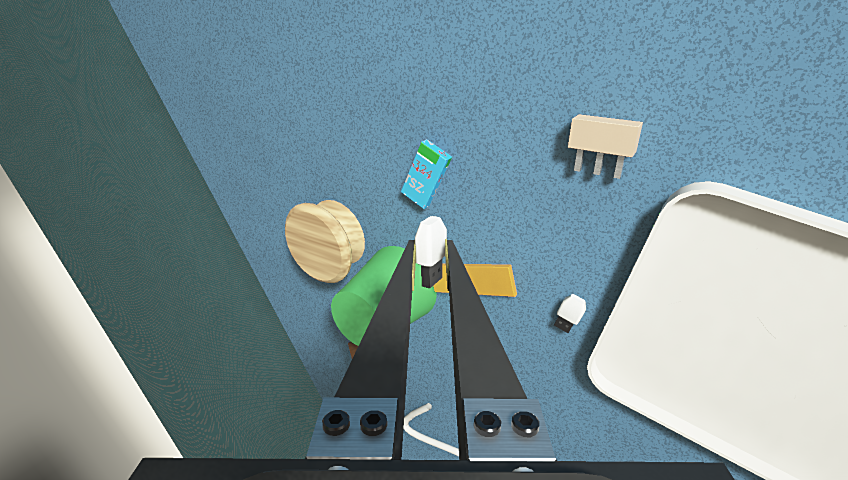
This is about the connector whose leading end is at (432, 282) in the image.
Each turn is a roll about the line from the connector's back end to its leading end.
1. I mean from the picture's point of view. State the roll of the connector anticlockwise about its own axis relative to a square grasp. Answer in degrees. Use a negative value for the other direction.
-30
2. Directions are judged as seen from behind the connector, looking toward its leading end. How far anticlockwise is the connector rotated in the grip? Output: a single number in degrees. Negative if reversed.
-30
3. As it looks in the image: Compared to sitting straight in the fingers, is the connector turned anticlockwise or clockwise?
clockwise
